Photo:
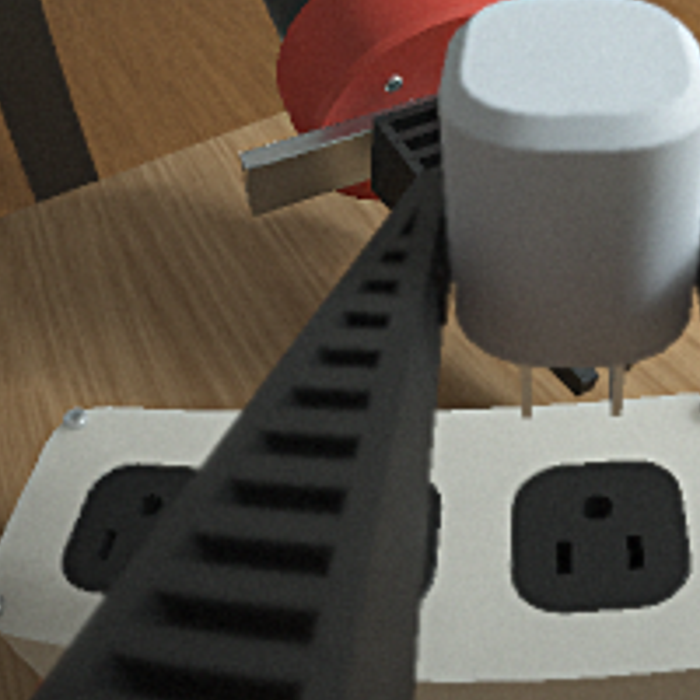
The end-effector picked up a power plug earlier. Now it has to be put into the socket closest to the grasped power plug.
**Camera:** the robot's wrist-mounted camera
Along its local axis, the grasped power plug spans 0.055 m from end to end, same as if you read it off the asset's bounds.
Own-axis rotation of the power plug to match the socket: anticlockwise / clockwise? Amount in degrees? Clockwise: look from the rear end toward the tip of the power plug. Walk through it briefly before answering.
Across its tip, its midline runs from (522, 378) to (617, 377)
Matched to the socket, that would run from (522, 378) to (617, 377)
So it's rolled about 0°
Final answer: 0°

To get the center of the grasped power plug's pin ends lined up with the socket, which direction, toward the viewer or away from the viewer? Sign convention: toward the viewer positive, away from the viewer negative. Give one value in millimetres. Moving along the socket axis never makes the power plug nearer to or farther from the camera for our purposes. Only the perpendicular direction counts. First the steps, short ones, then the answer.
Tip at (570, 378), socket at (598, 532)
Gap along the axis ≈ 44.1 mm
Pushed straight in, it lands at (590, 540)
Its miss has a component of 6.5 px toward the viewer
Scale that way ≈ 4.35 px/mm
Offset = 6.5 / 4.35 = 1.5 mm
Final answer: -1.5

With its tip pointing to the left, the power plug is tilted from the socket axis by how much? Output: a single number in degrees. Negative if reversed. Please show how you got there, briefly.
Tip at (570, 378)
50 mm back along its center line: (574, 85)
If it were straight, that would be at (536, 85)
The difference has a component of 38.2 px to the right
At about 8.36 px/mm, that's 38.2 / 8.36 = 4.6 mm
Its rear end leans asin(4.6 / 50) = 5° that way, so its tip points to the left
Final answer: +5
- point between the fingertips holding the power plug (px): (571, 197)
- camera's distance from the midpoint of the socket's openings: 17.7 cm
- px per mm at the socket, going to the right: 5.5
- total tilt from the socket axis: 5°
